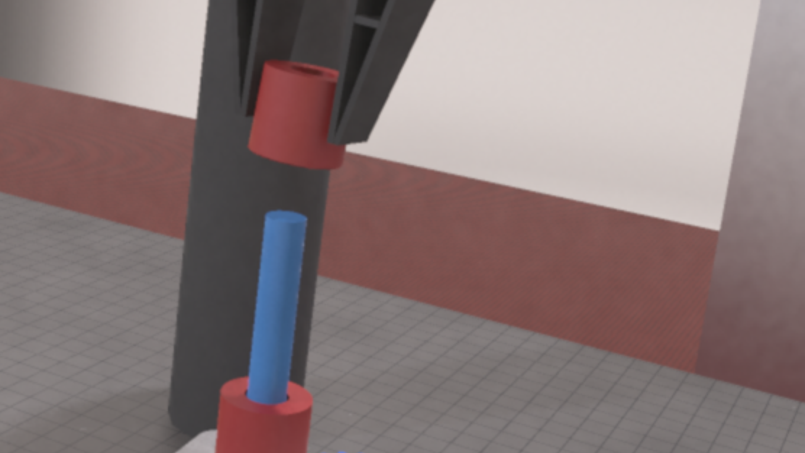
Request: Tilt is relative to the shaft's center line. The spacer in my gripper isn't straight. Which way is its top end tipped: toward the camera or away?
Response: Away from the camera.
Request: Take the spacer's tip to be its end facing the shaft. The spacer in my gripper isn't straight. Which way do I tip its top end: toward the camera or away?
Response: Toward the camera.
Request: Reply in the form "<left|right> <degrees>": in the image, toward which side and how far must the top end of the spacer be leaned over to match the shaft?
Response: left 5
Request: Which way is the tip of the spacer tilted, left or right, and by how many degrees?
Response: Left, 5 degrees
